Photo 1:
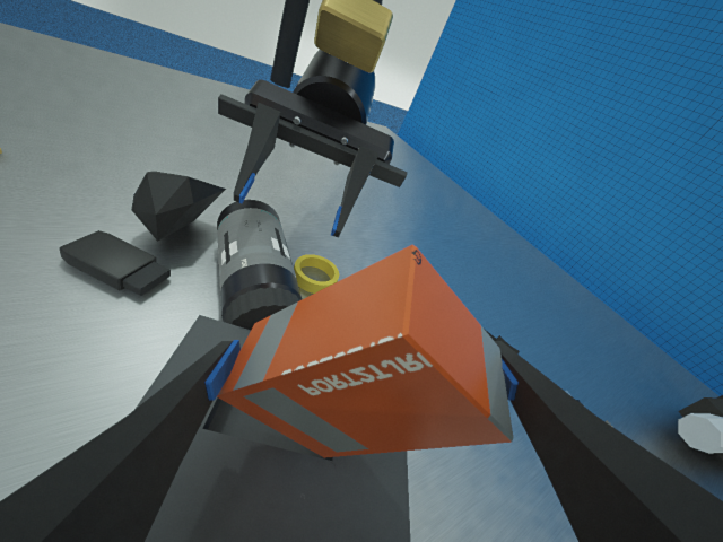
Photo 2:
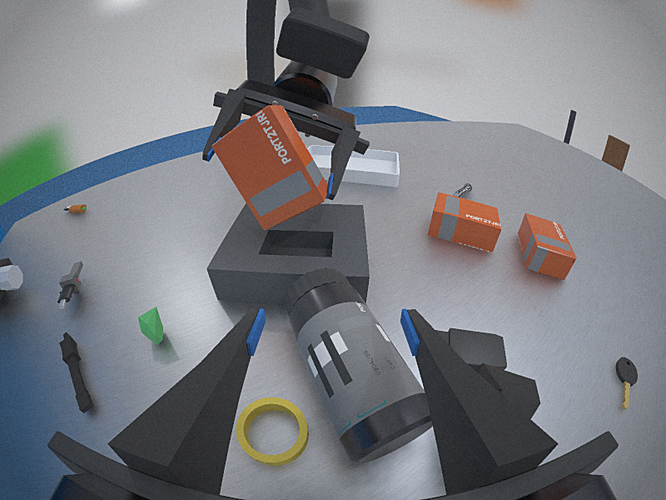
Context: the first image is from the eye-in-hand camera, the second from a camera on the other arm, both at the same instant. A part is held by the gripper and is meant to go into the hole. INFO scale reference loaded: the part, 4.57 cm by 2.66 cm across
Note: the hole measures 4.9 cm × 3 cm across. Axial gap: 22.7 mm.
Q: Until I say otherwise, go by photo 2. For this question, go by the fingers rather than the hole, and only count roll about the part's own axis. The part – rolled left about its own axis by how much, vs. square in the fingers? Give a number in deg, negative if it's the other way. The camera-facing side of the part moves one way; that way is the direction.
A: 16.3

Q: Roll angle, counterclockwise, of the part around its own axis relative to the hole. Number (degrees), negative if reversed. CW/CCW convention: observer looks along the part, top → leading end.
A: -1.6

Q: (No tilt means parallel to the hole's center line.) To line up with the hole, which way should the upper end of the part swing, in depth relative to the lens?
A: Toward the lens

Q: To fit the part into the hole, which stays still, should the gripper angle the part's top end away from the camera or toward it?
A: Angle the top end 16.0 degrees toward the camera.

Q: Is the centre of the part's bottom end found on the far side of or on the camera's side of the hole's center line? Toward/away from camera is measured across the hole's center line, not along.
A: far side

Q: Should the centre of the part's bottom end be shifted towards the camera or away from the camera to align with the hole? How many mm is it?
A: 6 mm towards

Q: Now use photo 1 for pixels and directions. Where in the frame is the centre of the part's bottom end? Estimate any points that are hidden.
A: [288, 391]

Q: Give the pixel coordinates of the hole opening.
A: [280, 407]

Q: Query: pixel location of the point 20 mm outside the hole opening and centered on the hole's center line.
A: [292, 380]

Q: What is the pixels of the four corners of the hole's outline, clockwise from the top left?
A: [235, 360], [342, 390], [332, 461], [202, 428]

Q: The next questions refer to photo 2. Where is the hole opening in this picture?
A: [297, 242]

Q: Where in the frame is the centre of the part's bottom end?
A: [297, 209]

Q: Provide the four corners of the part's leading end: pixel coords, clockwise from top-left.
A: [276, 216], [329, 190], [323, 201], [266, 230]

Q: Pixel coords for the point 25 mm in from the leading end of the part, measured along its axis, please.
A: [278, 177]

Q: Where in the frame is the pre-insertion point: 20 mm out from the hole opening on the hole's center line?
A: [295, 217]

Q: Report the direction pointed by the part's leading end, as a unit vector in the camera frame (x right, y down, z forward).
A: [0.47, 0.80, 0.38]

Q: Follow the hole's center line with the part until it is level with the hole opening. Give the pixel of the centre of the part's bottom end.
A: [299, 237]

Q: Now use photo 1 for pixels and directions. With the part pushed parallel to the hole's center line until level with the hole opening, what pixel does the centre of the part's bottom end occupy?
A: [275, 421]
